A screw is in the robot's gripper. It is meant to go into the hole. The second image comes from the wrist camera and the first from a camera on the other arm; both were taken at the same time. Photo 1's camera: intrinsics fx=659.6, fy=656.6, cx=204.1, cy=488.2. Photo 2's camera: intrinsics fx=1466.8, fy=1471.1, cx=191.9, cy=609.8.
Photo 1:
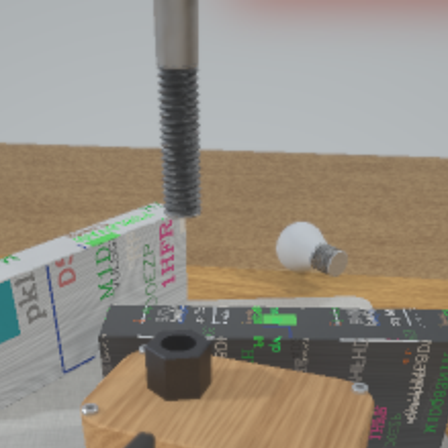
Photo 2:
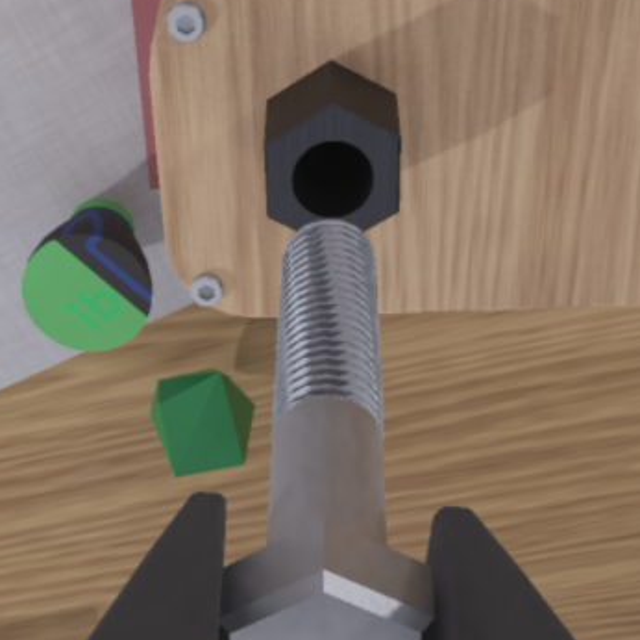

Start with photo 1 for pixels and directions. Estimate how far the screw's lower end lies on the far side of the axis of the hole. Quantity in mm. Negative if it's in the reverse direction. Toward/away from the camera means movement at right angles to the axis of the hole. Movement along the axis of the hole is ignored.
7
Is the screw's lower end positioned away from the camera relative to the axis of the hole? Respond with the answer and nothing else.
Yes
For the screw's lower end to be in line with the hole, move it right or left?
Left
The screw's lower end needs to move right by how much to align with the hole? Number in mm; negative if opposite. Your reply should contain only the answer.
-2
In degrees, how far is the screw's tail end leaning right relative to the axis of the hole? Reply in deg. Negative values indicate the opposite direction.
0
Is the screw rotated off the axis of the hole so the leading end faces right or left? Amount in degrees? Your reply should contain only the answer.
0°
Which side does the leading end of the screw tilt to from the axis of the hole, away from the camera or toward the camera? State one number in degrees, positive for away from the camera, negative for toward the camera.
0
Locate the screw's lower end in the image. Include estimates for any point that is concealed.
[182, 213]
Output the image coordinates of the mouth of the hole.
[178, 343]
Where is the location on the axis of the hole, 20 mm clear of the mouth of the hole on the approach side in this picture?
[176, 274]
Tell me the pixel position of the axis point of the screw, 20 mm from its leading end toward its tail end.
[179, 127]
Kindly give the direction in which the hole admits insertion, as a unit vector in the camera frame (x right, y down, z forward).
[0.01, 0.77, 0.64]
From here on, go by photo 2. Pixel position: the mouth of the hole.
[332, 180]
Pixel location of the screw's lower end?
[328, 260]
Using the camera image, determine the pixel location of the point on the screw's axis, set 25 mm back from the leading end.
[327, 392]
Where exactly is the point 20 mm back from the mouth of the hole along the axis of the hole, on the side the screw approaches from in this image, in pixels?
[334, 257]
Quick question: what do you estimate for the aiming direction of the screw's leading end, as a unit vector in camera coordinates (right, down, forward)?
[0.07, -0.66, 0.75]
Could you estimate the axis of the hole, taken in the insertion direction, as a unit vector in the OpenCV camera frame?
[0.06, -0.66, 0.75]
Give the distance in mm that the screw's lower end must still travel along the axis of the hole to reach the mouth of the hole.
34 mm
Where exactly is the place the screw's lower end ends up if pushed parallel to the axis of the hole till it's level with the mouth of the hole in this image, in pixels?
[327, 126]
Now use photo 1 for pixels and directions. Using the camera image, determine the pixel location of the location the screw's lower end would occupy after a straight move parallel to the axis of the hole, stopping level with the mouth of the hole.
[185, 332]
